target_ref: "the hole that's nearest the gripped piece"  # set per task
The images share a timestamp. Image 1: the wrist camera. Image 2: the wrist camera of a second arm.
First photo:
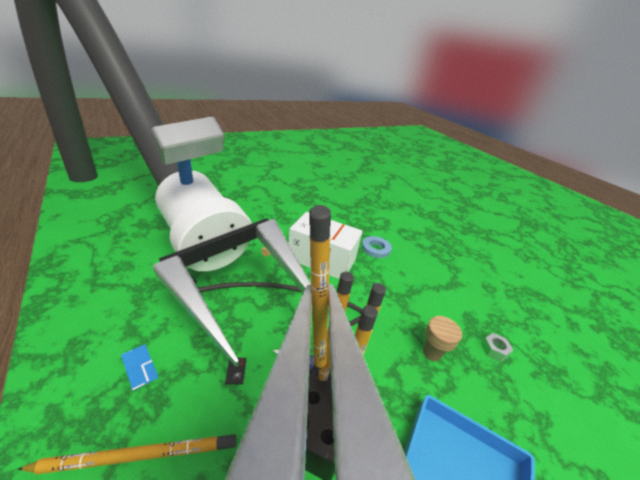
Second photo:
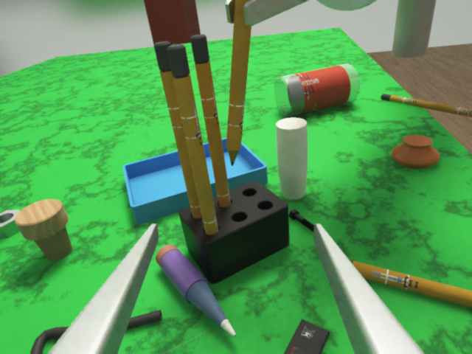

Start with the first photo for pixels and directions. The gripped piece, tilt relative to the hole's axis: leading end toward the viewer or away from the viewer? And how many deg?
away, 9.3 degrees
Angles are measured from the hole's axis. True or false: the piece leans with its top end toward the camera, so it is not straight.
True
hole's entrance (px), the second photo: (239, 216)
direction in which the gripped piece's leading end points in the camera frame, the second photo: [-0.07, 0.87, 0.48]
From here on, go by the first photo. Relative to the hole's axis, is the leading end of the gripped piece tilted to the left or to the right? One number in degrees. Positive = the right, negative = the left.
5.6
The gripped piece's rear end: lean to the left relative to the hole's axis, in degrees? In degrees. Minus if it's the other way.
5.6
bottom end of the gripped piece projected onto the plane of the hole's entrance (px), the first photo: (313, 397)
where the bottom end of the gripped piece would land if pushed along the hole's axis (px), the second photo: (239, 216)
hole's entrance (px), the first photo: (313, 397)
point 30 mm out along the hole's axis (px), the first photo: (317, 376)
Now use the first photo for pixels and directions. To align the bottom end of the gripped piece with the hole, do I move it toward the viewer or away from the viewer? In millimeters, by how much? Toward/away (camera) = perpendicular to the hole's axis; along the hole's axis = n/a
0 mm
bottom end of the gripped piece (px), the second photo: (232, 165)
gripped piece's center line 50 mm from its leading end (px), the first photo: (320, 333)
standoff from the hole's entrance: 41 mm
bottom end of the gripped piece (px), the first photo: (320, 368)
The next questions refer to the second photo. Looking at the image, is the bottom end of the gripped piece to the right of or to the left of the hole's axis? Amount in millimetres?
0 mm
